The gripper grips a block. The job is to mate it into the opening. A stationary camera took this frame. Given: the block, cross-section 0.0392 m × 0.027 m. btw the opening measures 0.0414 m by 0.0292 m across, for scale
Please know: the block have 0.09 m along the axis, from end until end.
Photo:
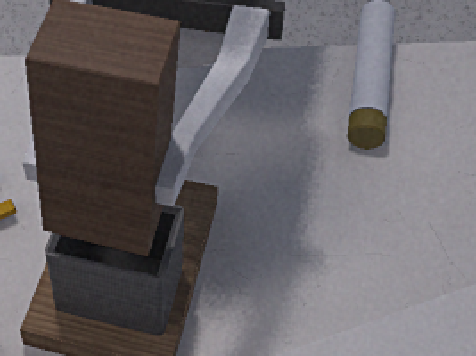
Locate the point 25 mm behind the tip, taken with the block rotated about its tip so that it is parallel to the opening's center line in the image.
[101, 172]
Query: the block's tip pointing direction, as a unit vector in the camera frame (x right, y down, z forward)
[0.03, 0.62, 0.78]
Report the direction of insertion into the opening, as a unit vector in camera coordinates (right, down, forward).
[0.08, 0.63, 0.77]
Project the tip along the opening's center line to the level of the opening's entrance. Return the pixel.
[108, 247]
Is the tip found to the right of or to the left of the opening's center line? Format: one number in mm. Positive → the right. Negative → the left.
-3.2
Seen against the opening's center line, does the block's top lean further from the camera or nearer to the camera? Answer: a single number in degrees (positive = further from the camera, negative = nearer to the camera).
-1
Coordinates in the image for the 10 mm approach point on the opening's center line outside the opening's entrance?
[113, 215]
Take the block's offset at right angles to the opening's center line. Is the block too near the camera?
Yes
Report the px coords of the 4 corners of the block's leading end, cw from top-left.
[66, 176], [164, 198], [146, 255], [45, 230]
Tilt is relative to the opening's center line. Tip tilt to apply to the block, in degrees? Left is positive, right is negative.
-3°
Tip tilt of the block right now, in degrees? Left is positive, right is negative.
+3°
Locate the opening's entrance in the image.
[115, 230]
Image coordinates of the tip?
[105, 214]
